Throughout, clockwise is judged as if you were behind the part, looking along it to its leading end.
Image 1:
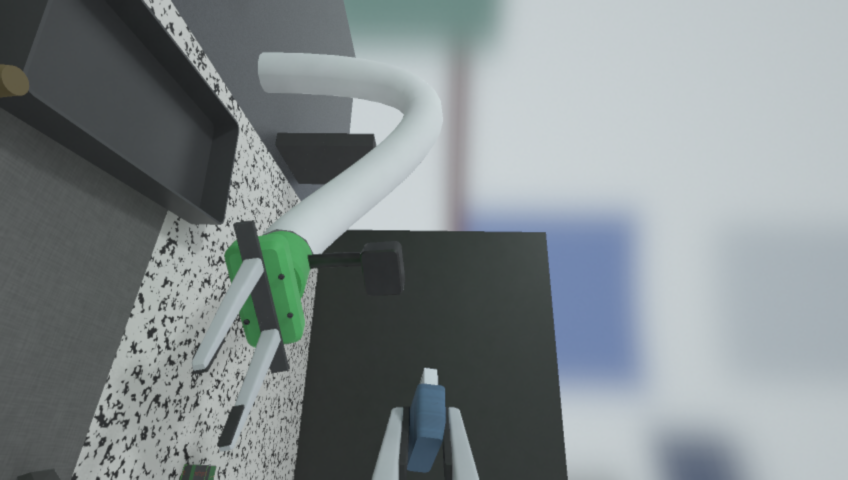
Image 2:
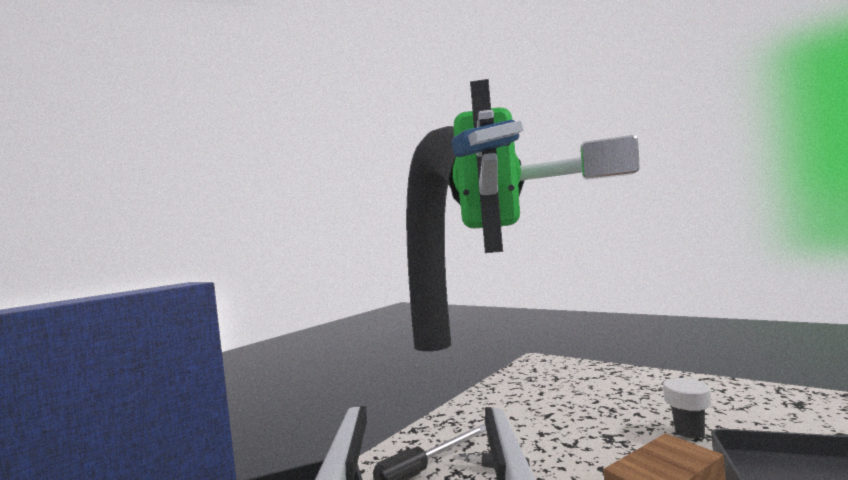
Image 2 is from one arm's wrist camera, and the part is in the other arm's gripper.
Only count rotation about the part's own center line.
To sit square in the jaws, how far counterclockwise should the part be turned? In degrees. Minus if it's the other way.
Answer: 11
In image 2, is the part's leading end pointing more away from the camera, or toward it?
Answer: toward
